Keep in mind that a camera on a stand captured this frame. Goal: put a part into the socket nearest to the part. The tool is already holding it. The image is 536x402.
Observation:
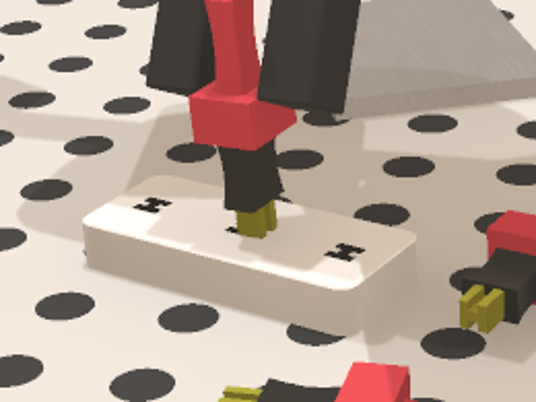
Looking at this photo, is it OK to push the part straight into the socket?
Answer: No. Swing the part's top 3 degrees right, pivoting on its tip. Move the part 2.4 mm left and 3.6 mm away from the camera. Then guide it straight in.
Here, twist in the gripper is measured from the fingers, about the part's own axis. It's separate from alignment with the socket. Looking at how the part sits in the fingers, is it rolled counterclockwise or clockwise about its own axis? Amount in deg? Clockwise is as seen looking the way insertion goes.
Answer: Can't tell exactly from this view: probably between 29 degrees clockwise and 4 degrees counterclockwise. A closer look or another angle would help.
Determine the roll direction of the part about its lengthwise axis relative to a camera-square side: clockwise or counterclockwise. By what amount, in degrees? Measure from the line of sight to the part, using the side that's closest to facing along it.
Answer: Can't tell exactly from this view: probably between 45 degrees clockwise and 11 degrees clockwise. A closer look or another angle would help.
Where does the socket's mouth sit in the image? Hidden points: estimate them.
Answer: (245, 227)
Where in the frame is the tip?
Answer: (258, 231)
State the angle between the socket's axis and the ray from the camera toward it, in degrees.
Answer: 65 degrees
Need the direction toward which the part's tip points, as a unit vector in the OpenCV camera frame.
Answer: [0.12, 0.94, 0.32]
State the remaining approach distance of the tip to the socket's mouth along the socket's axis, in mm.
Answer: 0.7 mm
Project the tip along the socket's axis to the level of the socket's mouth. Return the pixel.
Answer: (258, 234)
